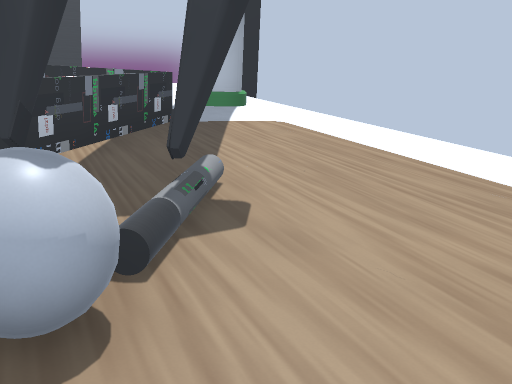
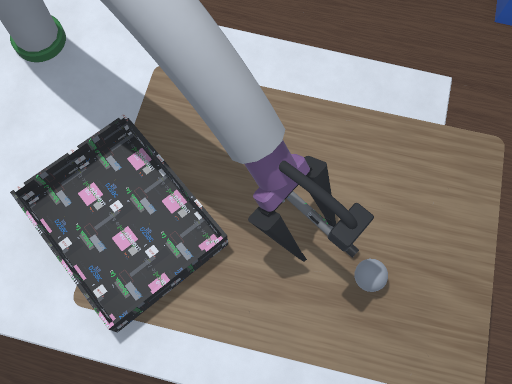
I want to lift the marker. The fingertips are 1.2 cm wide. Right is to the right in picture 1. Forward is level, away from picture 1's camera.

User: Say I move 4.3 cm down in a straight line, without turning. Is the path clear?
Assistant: No
